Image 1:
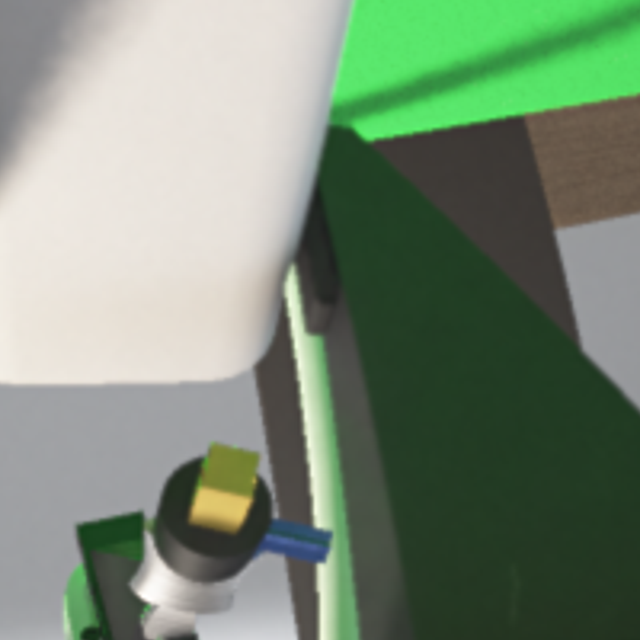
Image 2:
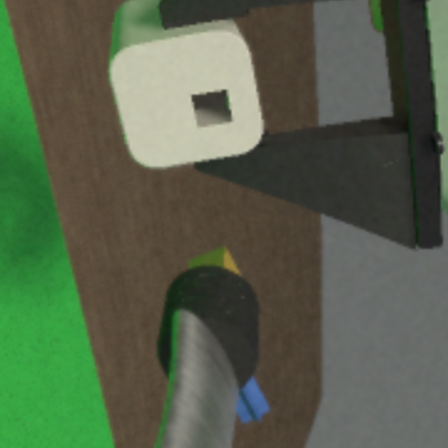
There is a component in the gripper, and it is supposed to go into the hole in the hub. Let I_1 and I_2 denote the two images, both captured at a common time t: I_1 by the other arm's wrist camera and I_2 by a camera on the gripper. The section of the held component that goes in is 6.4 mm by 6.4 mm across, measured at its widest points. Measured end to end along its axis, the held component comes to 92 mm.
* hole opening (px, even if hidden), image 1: [139, 291]
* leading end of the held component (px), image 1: [231, 469]
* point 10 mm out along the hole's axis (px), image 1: [133, 353]
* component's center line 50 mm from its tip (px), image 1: [188, 576]
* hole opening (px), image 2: [212, 108]
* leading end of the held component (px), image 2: [216, 267]
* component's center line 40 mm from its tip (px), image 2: [202, 406]
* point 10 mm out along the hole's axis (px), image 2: [216, 122]
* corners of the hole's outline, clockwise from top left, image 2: [190, 95], [226, 89], [233, 122], [197, 128]
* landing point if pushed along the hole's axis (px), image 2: [200, 174]
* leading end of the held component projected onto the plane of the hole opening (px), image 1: [291, 241]
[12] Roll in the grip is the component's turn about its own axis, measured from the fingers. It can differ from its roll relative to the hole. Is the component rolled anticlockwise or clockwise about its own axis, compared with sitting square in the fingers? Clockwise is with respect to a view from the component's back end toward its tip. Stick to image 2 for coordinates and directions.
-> anticlockwise
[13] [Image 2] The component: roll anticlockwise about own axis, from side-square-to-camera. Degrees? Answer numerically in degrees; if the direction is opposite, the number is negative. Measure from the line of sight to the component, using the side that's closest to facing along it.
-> 31
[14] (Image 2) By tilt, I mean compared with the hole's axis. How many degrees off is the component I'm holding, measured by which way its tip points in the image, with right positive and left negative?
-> 7°
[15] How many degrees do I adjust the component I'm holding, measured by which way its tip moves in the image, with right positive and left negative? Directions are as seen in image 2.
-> -7°
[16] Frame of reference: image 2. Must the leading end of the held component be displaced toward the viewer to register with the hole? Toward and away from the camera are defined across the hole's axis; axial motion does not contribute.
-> yes
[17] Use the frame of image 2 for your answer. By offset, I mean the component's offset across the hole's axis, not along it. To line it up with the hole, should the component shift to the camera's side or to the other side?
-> the camera's side
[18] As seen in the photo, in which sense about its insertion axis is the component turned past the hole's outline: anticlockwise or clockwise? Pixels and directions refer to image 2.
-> anticlockwise
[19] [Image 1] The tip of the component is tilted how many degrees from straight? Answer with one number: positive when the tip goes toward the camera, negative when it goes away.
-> +7°
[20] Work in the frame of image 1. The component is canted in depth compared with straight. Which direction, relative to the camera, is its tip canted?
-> Toward the camera
